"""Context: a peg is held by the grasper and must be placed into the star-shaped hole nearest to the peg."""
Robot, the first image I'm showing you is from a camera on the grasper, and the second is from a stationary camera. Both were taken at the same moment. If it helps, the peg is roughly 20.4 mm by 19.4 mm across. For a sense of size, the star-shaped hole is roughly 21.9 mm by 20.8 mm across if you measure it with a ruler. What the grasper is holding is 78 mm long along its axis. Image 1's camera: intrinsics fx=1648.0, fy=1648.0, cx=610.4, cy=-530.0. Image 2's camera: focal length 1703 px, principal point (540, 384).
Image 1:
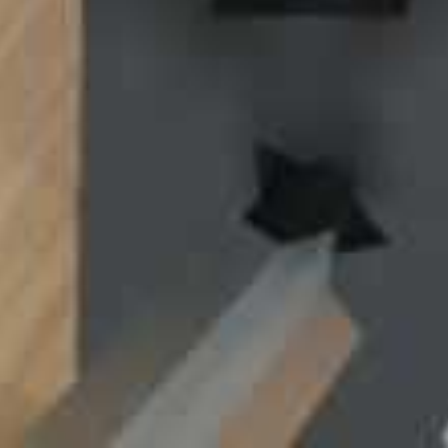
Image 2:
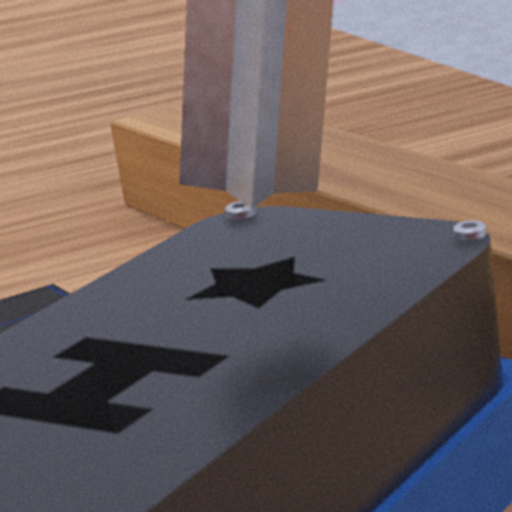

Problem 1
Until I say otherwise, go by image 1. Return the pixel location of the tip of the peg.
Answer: (282, 296)
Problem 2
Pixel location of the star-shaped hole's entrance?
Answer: (306, 214)
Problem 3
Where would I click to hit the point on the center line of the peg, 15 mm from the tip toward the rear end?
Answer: (224, 366)
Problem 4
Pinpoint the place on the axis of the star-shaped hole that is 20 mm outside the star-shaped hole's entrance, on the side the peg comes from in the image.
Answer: (276, 297)
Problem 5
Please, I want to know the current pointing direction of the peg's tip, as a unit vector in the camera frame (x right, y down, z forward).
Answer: [0.22, -0.02, 0.98]
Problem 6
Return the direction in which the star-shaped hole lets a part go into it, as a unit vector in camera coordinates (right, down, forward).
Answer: [-0.01, -0.02, 1.00]
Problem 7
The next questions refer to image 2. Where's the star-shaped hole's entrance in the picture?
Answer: (255, 282)
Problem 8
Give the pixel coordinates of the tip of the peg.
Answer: (248, 178)
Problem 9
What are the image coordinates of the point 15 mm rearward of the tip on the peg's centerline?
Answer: (253, 84)
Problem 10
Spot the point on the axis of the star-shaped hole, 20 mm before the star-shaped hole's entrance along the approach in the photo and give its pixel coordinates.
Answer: (236, 156)
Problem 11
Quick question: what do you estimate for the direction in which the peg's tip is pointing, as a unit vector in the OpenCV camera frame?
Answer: [-0.14, 0.85, 0.50]
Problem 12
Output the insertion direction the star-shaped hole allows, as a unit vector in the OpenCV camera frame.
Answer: [0.07, 0.91, 0.42]
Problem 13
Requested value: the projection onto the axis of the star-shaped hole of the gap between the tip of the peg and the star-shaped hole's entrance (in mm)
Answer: 16
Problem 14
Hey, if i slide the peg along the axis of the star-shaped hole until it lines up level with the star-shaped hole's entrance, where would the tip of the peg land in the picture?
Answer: (262, 277)
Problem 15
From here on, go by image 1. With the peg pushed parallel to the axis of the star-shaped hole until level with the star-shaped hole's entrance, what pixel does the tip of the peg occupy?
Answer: (305, 230)
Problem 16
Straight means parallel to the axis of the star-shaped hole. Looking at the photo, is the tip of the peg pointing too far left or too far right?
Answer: It's pointing too far right.
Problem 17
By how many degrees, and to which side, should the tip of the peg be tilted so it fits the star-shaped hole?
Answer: 13° to the left
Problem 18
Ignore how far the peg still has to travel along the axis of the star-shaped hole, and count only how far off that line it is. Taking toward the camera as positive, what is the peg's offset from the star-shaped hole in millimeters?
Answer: -2 mm
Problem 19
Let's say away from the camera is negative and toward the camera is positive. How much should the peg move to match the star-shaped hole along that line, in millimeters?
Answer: +2 mm
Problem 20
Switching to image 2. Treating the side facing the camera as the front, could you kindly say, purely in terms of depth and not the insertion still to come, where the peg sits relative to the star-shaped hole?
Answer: Behind it
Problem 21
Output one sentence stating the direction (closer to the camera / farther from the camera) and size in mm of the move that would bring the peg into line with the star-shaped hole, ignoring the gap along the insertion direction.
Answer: Move it 2 mm closer to the camera.
